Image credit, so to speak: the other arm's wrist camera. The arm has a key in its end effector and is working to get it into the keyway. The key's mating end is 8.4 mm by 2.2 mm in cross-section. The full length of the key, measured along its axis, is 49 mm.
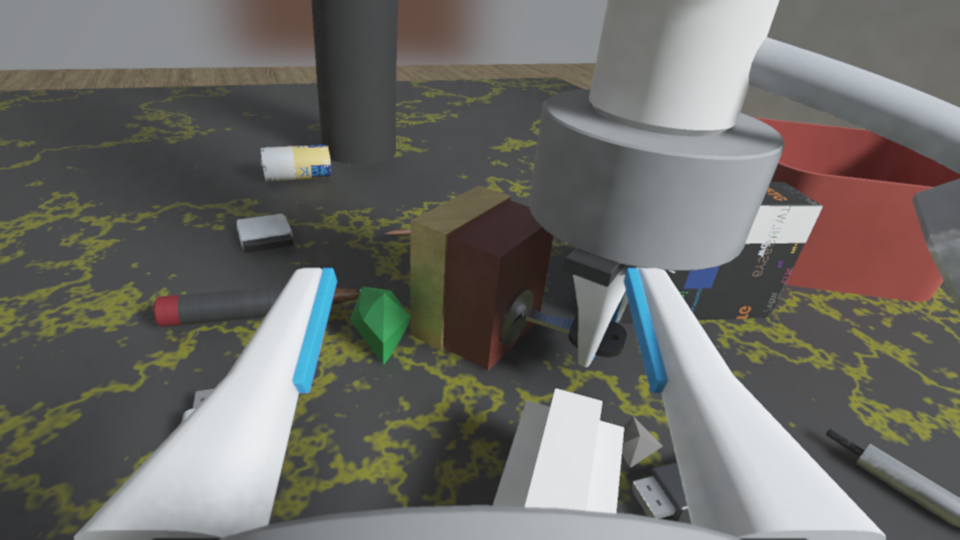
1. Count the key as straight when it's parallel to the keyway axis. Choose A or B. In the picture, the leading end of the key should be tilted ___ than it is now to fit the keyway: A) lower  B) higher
B
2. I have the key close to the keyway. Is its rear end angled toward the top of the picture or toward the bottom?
Top
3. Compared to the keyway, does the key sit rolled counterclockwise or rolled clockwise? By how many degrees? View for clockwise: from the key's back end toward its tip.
Clockwise, 1 degree
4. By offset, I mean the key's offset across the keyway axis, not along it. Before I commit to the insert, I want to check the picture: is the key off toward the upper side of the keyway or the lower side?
It's off toward the upper side in the picture.
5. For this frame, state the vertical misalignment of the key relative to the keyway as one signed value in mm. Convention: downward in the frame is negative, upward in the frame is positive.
+3.5 mm
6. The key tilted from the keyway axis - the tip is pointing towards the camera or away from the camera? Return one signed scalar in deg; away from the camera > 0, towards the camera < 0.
-9
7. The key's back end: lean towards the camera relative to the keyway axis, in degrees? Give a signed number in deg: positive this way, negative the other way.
-9
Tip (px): (522, 311)
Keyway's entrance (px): (518, 317)
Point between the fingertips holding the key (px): (599, 341)
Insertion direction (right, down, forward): [-0.83, -0.35, 0.44]
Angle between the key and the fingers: 90 degrees
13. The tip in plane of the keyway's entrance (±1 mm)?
Yes
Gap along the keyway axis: 0.4 mm
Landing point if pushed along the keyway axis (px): (522, 311)
